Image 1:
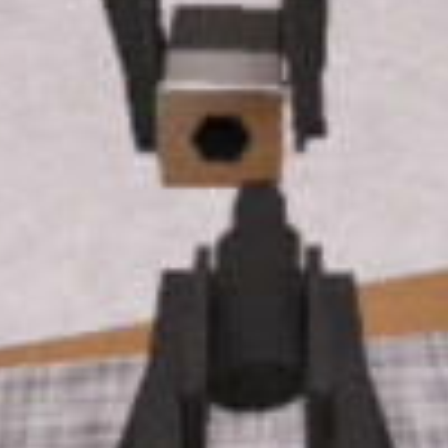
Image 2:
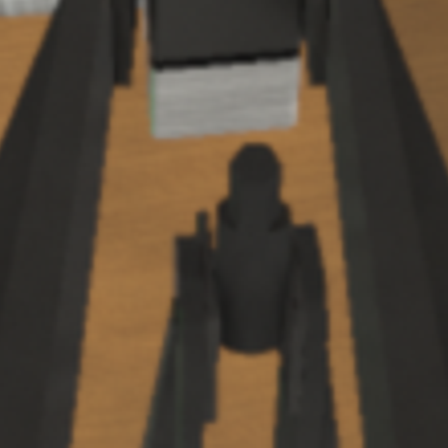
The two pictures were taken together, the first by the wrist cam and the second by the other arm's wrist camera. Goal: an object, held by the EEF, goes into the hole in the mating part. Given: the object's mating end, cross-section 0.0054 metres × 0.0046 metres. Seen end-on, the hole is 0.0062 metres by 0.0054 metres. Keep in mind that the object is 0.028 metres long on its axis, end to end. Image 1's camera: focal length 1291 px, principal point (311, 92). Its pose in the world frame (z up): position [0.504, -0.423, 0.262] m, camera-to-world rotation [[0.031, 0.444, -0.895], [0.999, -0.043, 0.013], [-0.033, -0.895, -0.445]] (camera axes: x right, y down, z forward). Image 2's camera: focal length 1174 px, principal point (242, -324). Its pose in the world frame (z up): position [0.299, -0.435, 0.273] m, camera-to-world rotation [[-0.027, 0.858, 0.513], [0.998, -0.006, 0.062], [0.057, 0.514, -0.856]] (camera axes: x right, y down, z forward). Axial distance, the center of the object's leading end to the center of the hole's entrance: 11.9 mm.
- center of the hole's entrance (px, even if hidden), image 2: (217, 82)
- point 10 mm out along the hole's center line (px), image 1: (217, 186)
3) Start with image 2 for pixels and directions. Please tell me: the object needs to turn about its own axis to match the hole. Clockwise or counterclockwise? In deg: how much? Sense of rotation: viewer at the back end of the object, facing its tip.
clockwise, 12 degrees
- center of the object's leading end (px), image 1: (259, 199)
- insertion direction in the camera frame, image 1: [-0.03, -0.42, 0.91]
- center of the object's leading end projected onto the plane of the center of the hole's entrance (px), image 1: (260, 142)
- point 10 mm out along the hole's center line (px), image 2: (216, 154)
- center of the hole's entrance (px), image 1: (221, 139)
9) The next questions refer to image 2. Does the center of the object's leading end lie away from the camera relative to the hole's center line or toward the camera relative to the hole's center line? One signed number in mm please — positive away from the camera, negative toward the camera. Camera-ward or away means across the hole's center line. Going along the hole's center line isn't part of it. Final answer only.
0.9
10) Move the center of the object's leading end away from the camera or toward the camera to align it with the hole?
toward
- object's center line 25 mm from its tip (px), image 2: (248, 315)
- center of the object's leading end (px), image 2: (256, 161)
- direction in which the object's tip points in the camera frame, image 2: [0.03, -0.87, -0.49]
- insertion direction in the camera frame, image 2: [0.03, -0.87, -0.49]
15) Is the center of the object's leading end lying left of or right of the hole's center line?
right
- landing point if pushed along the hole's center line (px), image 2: (260, 76)
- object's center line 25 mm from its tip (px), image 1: (257, 360)
